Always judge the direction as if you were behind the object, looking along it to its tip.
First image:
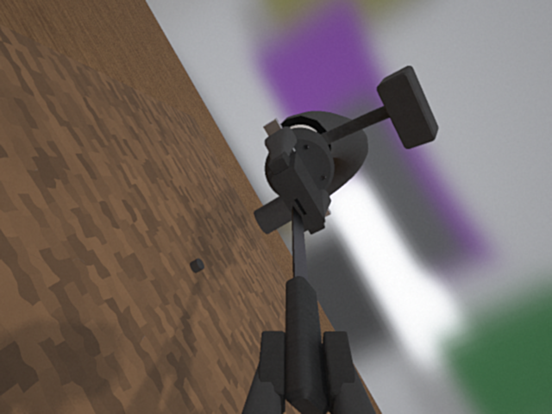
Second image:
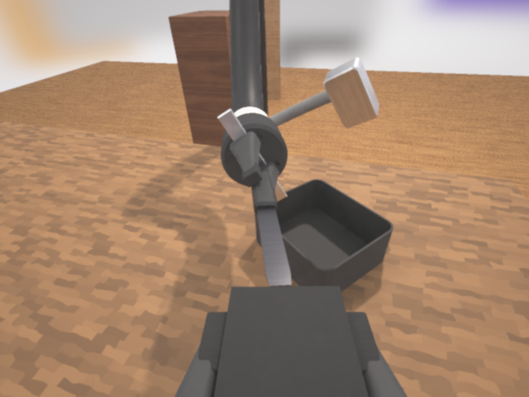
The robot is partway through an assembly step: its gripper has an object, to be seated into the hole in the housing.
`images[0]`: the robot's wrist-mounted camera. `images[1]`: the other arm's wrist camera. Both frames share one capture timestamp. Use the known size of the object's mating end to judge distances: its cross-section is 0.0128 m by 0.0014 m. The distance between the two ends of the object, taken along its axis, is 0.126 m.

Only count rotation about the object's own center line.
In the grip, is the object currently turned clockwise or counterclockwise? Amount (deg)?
32° counterclockwise
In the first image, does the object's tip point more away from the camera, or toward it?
Away
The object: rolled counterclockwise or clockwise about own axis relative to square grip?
Counterclockwise
